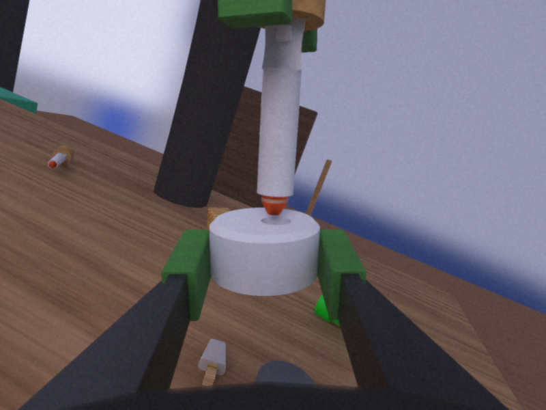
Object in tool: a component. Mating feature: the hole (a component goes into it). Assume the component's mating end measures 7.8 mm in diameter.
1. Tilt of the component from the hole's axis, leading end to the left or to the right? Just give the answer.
left
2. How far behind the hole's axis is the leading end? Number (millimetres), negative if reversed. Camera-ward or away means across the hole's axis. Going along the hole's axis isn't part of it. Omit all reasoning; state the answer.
3
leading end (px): (273, 214)
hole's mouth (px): (276, 220)
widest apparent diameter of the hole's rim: 30 px
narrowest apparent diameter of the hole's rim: 8 px
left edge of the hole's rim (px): (261, 220)
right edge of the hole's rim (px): (291, 221)
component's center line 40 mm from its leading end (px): (282, 70)
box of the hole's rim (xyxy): [261, 216, 291, 225]
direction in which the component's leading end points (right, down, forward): [-0.06, 0.97, 0.23]
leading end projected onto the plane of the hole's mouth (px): (273, 218)
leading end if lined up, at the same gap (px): (276, 216)
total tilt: 2°
